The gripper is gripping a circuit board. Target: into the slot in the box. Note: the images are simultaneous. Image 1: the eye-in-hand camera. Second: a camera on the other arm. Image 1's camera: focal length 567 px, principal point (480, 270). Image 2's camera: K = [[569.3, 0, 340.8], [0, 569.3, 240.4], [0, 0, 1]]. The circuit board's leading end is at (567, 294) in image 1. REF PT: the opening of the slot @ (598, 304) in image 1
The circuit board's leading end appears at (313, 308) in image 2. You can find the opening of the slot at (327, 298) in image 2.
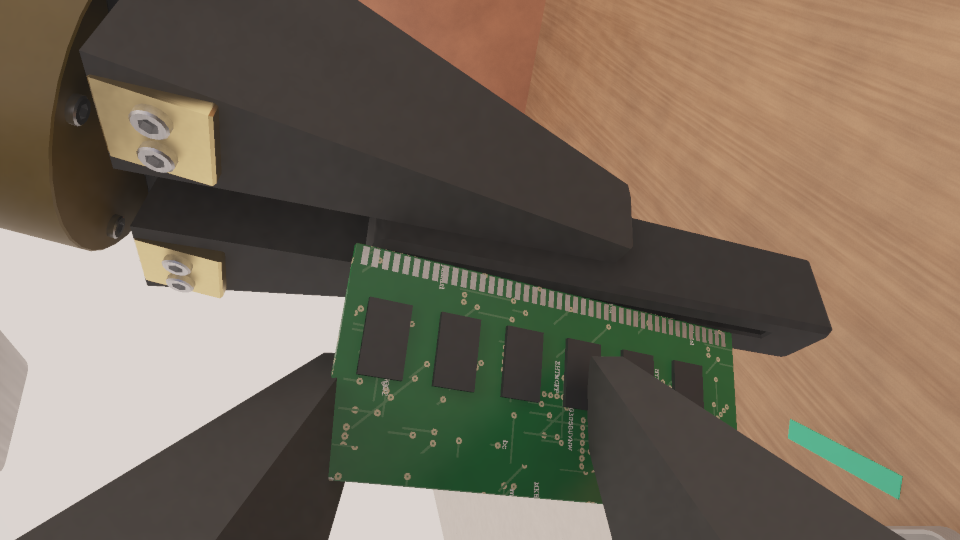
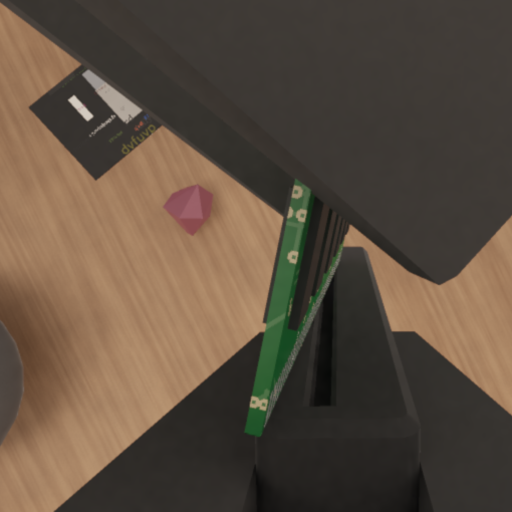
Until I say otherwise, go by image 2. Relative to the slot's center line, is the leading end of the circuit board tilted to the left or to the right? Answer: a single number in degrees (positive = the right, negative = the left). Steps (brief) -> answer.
Leading end at (313, 308)
10 mm back along its center line: (325, 254)
If it were straight, that would be at (313, 253)
The difference has a component of 12.0 px to the right
At about 5.74 px/mm, that's 12.0 / 5.74 = 2.1 mm
Its rear end leans asin(2.1 / 10) = 12° that way, so its leading end points to the left
So: -12

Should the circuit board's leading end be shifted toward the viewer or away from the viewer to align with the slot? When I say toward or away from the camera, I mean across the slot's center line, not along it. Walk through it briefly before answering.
Image 2: leading end at (313, 308), slot at (327, 298)
Image 1: leading end at (567, 294), slot at (598, 304)
Let g be the gap along the axis, d the offset away from image 2's camera, and s the offset to the right in image 2
s ≈ -2.5 mm
In image 2 it looks -1.8 mm out along the axis: 0.97 g + 0.25 d = -1.8
In image 1 it looks -6.3 mm across the axis (right is positive): 0.86 d - 0.52 s = -6.3
Solving: g = 0.4 mm, d = -8.8 mm
So: away

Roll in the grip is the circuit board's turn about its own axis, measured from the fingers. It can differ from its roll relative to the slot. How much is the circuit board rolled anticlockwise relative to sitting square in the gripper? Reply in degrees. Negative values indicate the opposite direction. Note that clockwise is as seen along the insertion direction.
-24

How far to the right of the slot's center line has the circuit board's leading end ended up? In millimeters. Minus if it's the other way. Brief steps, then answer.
Leading end at (313, 308), slot at (327, 298)
Gap along the axis ≈ 0.4 mm
Pushed straight in, it lands at (313, 311)
Its miss has a component of 13.6 px to the left
Scale that way ≈ 5.41 px/mm
Offset = 13.6 / 5.41 = 2.5 mm
So: -2.5

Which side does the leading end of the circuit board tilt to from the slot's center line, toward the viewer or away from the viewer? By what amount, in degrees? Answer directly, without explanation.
away, 1 deg

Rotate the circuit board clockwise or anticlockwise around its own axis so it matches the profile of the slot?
anticlockwise

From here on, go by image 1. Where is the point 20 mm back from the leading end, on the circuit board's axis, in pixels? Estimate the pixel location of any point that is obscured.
(563, 387)

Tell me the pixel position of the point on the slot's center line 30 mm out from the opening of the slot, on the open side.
(614, 439)

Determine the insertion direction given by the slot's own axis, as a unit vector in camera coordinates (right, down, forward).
[0.01, -0.86, 0.52]

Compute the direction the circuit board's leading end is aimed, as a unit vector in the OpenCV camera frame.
[0.09, -0.94, 0.34]

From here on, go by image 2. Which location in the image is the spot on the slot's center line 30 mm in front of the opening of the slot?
(326, 140)

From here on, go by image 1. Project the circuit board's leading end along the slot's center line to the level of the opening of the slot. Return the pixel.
(567, 292)
